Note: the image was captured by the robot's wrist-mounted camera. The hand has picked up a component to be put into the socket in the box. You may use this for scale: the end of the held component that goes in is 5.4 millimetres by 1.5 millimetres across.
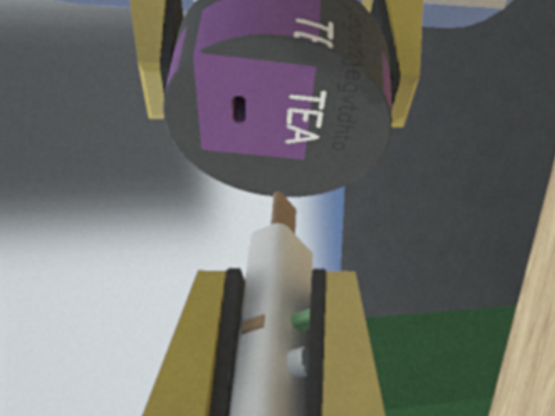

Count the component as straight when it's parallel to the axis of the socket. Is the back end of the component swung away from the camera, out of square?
No
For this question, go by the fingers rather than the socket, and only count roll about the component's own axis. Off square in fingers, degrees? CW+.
-29°
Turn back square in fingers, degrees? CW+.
+29°
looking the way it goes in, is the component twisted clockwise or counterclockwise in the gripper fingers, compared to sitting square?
counterclockwise
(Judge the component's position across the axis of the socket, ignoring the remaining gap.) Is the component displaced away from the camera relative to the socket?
Yes
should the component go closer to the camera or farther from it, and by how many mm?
closer to the camera, 1 mm
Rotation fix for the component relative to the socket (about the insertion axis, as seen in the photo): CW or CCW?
CW
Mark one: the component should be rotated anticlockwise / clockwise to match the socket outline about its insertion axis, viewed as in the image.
clockwise
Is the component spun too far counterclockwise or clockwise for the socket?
Counterclockwise
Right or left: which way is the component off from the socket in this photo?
It's off to the right.
